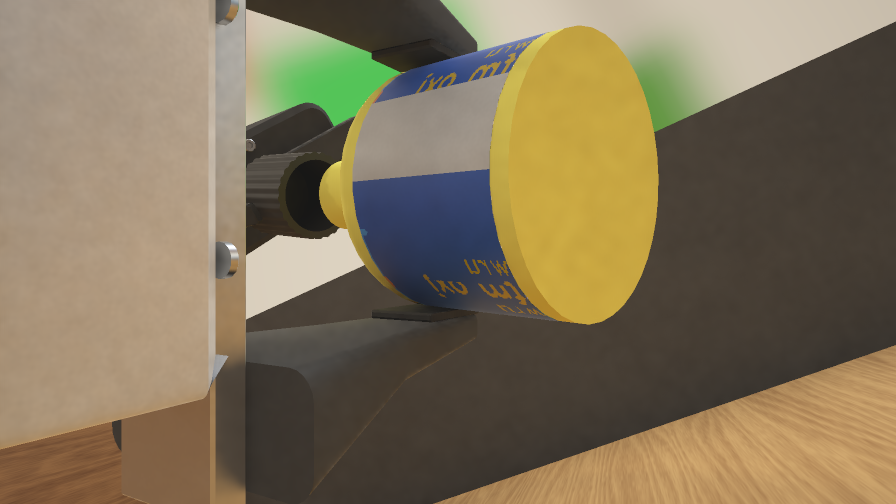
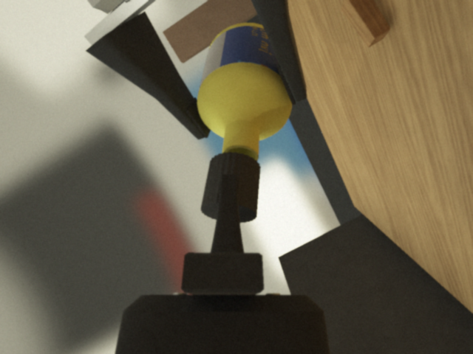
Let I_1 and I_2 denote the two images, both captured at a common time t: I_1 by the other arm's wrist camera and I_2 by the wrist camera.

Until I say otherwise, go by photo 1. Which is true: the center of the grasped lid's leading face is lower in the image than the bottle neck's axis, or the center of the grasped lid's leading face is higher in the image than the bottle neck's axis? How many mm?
higher, 0.4 mm
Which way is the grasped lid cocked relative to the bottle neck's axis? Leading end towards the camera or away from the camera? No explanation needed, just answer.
towards
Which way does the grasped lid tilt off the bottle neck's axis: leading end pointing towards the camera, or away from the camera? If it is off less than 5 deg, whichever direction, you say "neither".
neither
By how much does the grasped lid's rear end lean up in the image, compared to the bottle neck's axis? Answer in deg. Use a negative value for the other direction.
3
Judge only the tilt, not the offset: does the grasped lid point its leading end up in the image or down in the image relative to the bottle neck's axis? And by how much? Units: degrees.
down, 3 deg
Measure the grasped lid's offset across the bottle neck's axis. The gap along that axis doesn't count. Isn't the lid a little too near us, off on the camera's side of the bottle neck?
Yes
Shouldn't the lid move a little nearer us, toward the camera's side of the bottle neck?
No
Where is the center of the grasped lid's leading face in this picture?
(317, 195)
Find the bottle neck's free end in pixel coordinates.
(347, 195)
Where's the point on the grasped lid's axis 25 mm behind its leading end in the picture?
(275, 194)
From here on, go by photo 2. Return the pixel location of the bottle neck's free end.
(240, 157)
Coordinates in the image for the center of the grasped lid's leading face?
(235, 166)
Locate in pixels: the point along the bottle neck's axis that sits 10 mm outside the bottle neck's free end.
(238, 172)
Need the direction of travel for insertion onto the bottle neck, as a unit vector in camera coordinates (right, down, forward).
[0.07, -0.85, 0.52]
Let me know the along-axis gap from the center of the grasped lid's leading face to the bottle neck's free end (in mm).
9.1 mm
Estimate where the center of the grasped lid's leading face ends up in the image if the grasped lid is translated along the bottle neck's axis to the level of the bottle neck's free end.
(236, 152)
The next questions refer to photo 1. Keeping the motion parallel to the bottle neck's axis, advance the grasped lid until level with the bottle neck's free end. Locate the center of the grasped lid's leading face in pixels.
(335, 194)
